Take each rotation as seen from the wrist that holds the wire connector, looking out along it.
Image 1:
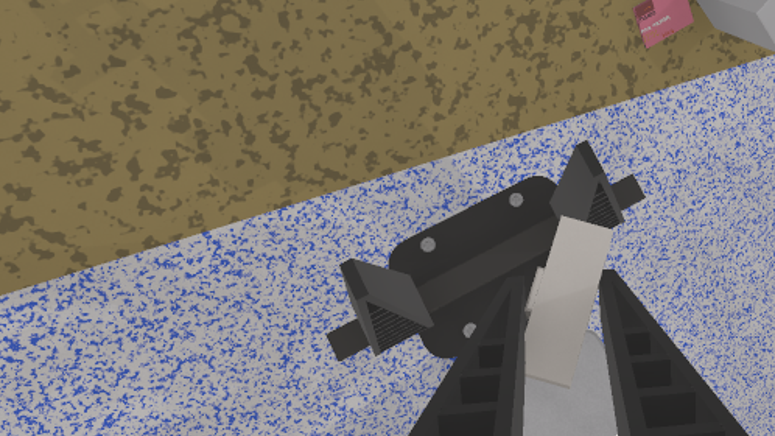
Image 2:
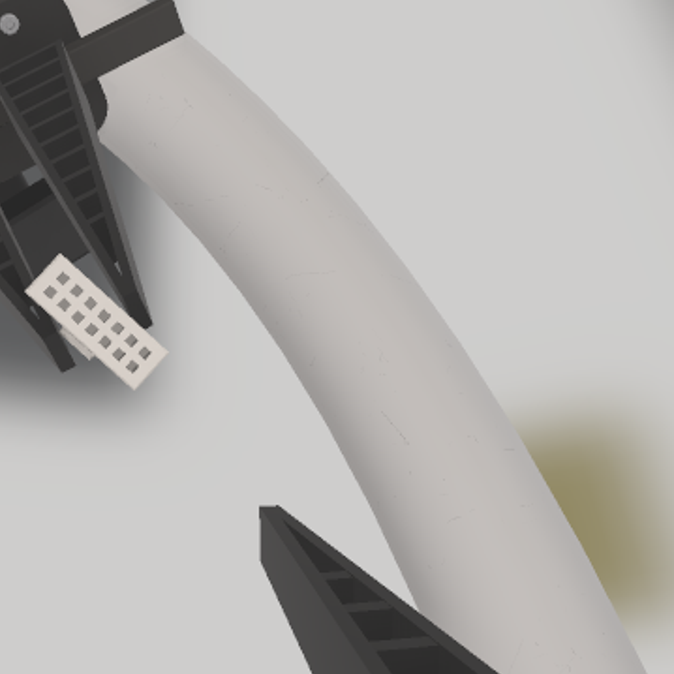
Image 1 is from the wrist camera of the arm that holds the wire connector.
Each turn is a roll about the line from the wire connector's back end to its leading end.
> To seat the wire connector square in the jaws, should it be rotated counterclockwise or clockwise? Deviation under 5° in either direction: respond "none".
counterclockwise

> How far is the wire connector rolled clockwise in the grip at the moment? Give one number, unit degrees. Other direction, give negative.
20
